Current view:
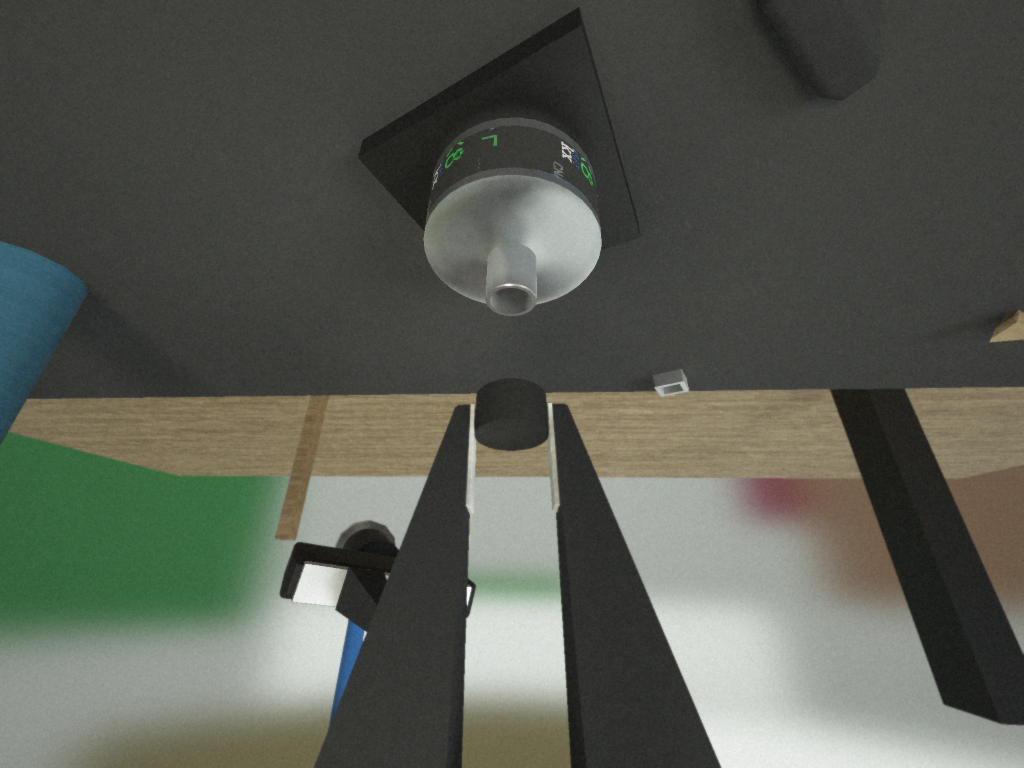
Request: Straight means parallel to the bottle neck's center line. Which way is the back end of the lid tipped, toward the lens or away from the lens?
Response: Toward the lens
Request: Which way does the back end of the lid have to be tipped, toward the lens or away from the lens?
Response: Away from the lens
